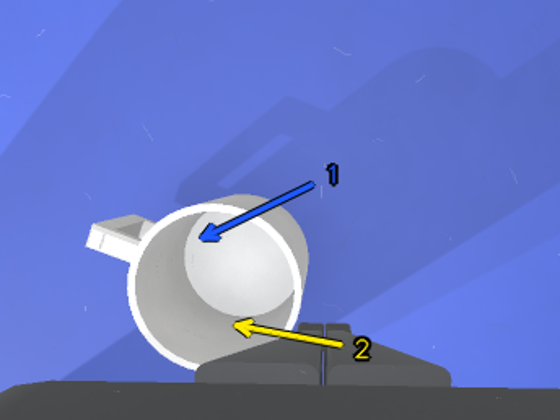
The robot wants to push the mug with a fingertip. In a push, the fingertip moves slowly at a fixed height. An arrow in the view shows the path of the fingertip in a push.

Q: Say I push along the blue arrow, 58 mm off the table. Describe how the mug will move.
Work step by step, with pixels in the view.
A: The push goes from (311, 184) to (203, 237).
In the view, it goes mostly left.
The center of mass is at (224, 265). Projected to the push's height, it's at (215, 274).
The push's line passes above the center of mass.
Pushing left, above the center of mass, turns it counterclockwise.
Answer: It slides, and turns counterclockwise by about 30° (seen from above).
